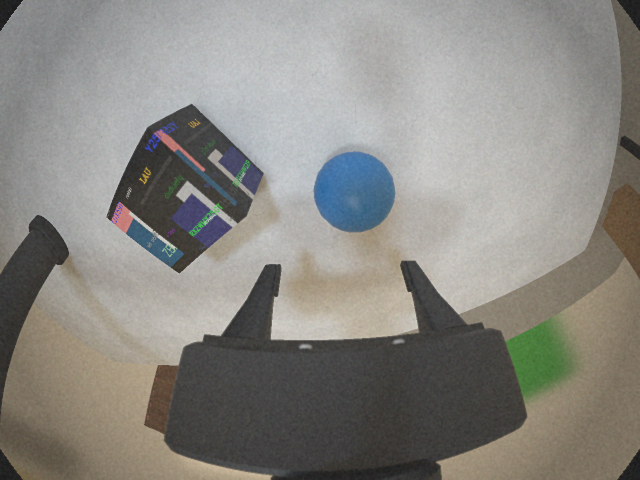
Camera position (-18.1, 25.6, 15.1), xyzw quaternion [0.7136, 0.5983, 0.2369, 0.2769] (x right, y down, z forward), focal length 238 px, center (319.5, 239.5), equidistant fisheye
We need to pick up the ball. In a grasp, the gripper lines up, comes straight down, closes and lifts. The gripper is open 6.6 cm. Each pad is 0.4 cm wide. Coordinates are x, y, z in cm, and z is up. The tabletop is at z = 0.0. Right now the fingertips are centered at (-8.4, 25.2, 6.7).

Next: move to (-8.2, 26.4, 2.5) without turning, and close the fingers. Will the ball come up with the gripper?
No.

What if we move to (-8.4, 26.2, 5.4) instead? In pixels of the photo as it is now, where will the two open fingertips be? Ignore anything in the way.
(301, 246) and (411, 244)
